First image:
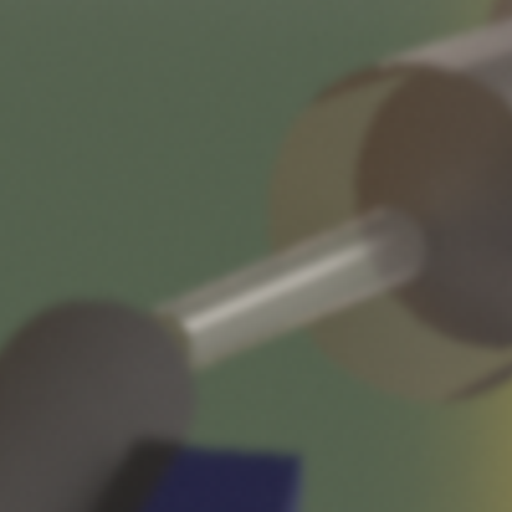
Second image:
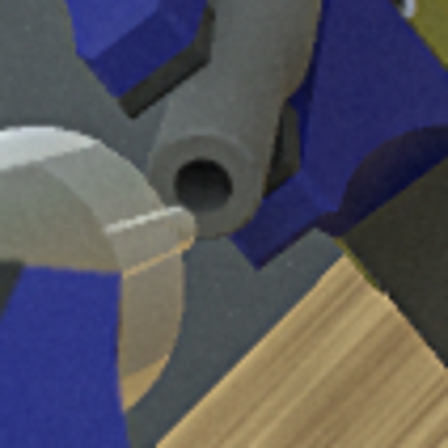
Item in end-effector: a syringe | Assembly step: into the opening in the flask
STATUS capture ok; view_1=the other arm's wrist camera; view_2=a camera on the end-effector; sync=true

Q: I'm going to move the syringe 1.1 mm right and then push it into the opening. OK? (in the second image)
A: Not yet. Tilt the syringe's tail end 17 degrees right and 11 degrees away from the camera, pivoting on its tip. Then make that move, and guide it straight in.
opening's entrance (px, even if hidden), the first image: (97, 391)
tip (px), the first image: (164, 344)
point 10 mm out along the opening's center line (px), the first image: (152, 323)
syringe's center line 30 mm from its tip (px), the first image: (463, 213)
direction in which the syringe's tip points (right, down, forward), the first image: [-0.34, 0.13, -0.93]
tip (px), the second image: (175, 229)
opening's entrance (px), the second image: (203, 186)
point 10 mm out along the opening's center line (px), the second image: (187, 239)
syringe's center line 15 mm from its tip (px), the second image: (97, 258)
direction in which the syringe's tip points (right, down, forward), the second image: [0.26, 0.02, 0.97]
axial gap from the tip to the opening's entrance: 8.9 mm
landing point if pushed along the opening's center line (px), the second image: (189, 182)
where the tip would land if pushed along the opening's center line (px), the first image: (116, 406)
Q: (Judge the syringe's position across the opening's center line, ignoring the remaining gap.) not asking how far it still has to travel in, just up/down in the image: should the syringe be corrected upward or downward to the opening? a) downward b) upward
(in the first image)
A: b
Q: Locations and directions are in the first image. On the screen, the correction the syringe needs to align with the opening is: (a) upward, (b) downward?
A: (a) upward
